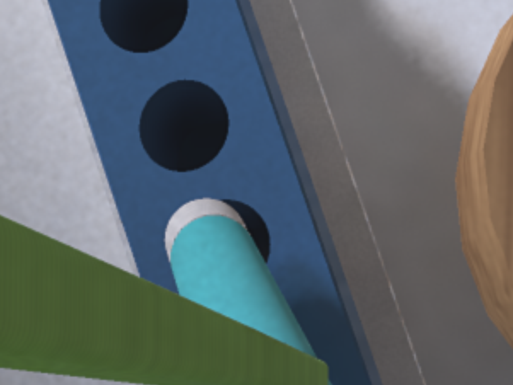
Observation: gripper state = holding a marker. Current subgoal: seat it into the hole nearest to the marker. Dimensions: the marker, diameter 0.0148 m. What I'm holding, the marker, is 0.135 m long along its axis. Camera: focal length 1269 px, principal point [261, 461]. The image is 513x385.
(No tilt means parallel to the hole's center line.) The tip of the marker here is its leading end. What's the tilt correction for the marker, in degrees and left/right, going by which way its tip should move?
18° right
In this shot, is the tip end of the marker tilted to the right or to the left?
It's tilted to the left.
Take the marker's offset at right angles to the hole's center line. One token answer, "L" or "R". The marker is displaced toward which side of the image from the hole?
L
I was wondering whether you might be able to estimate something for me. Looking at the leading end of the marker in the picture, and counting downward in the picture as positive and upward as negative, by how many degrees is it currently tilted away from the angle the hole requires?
-25°
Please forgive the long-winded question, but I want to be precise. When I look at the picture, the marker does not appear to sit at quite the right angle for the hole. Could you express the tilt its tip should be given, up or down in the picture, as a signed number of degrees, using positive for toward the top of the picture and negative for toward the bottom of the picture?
-25°
